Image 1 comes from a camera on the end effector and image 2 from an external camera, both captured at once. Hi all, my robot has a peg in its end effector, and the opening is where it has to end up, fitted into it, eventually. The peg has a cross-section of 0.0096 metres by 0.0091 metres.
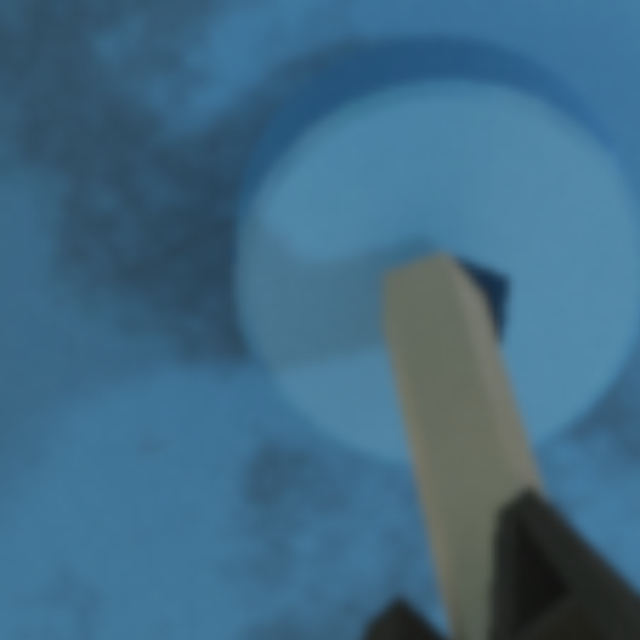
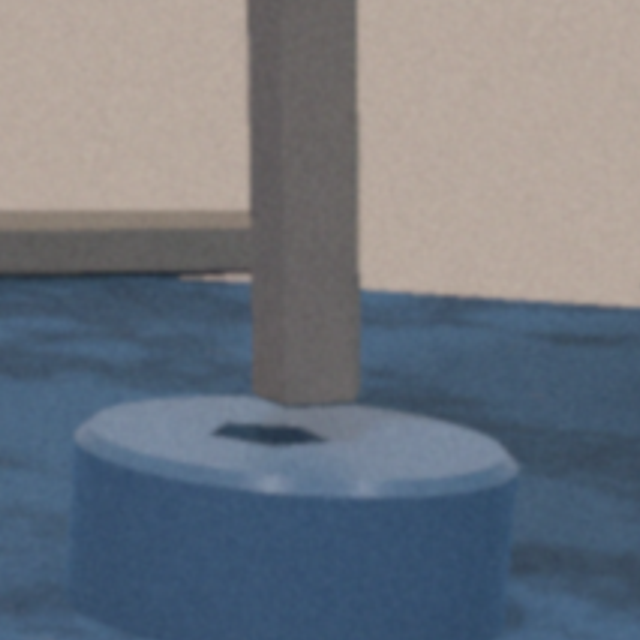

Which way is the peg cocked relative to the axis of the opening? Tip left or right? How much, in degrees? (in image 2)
right, 5 degrees
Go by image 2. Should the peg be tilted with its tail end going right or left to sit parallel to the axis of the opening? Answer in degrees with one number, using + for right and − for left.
5
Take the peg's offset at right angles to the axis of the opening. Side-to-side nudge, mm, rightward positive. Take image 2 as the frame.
-3.5 mm
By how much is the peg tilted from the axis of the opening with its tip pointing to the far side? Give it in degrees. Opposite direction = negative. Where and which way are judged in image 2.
1
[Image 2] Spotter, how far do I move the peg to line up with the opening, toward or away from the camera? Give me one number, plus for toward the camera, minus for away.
+1.8 mm
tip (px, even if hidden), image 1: [427, 296]
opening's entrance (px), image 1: [458, 307]
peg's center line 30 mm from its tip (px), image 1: [473, 473]
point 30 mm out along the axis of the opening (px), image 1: [487, 458]
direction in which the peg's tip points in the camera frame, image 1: [-0.13, -0.38, 0.92]
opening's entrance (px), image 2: [268, 434]
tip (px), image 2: [310, 399]
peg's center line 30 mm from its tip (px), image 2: [306, 54]
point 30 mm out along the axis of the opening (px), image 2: [294, 89]
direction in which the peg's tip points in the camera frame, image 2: [0.03, 0.97, 0.22]
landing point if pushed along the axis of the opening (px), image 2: [308, 433]
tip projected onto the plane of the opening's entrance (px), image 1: [425, 283]
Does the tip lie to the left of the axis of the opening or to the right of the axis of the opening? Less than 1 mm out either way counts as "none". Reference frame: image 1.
left
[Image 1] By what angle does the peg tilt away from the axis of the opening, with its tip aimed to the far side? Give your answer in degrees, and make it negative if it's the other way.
-5
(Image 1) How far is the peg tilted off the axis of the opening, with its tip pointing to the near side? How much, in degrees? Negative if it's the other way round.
5
